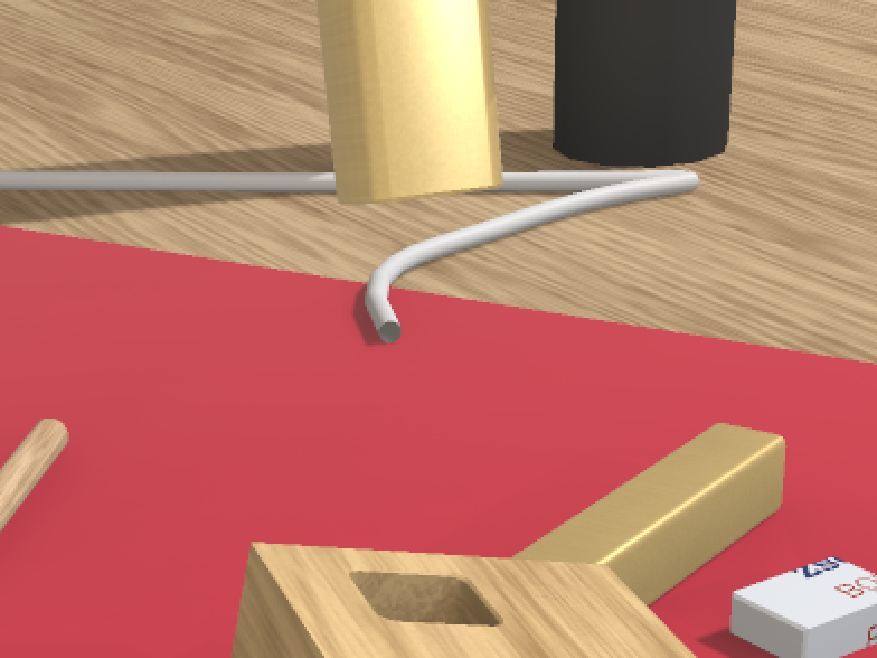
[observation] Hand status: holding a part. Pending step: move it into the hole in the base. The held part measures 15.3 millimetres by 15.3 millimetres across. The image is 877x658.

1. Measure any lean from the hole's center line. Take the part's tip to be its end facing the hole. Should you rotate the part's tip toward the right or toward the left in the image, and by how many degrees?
Toward the left, 17°
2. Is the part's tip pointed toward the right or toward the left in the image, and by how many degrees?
Toward the right, 17°
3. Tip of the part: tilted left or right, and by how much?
Right by 17°
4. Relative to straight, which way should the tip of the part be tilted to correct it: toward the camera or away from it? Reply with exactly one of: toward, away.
away
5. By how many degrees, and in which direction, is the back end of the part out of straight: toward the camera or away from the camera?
9°, away from the camera
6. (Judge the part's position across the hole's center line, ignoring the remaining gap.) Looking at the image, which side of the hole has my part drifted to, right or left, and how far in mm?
Left, 9.7 mm
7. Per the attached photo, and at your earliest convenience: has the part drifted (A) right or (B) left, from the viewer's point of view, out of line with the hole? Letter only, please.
B
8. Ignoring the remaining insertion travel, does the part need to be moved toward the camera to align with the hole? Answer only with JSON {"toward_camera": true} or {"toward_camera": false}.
{"toward_camera": false}
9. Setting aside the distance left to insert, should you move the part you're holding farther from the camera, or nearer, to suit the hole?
Farther
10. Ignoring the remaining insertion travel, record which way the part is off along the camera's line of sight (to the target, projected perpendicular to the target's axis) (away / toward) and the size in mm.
Toward, 2.5 mm
